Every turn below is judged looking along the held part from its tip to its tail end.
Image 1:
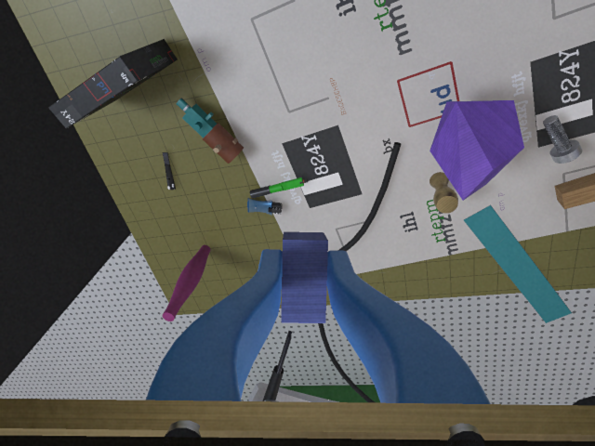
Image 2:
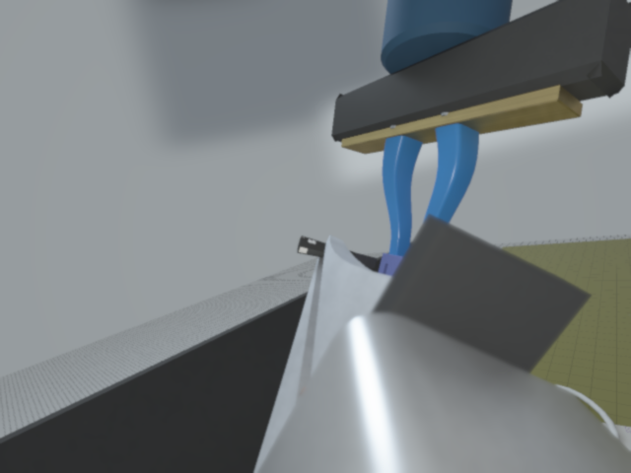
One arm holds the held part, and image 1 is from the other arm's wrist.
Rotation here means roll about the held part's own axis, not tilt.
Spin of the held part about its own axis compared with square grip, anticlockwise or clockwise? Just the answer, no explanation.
Clockwise
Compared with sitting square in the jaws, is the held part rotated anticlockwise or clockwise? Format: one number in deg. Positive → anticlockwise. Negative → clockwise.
-21
